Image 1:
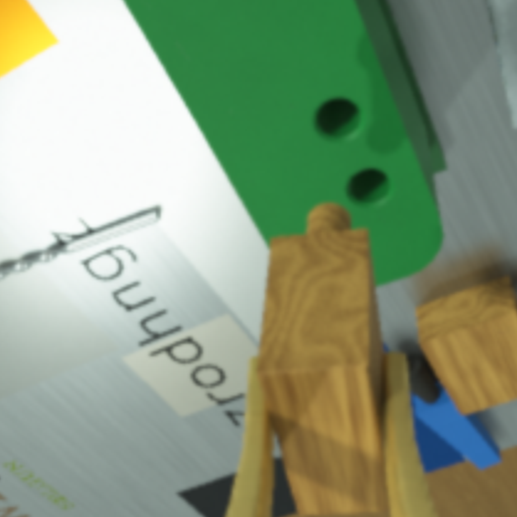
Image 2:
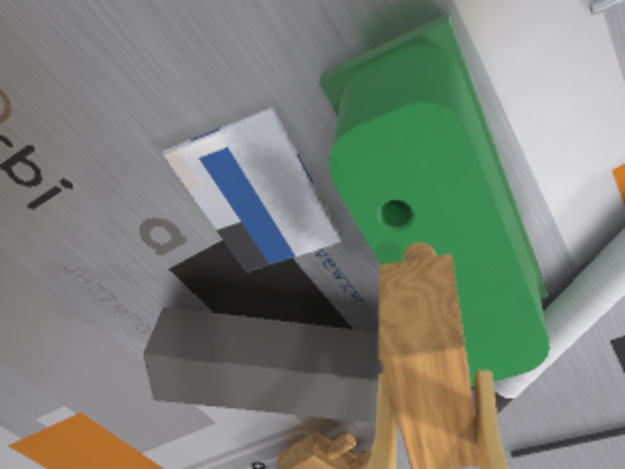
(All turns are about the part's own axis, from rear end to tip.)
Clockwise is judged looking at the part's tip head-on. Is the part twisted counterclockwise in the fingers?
No

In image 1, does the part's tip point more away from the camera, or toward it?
Away
